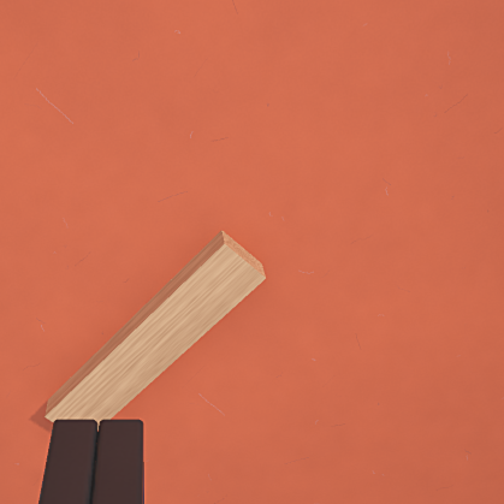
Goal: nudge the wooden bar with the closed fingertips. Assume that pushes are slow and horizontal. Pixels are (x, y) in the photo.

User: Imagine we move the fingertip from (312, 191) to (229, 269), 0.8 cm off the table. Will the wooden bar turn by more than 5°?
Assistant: No
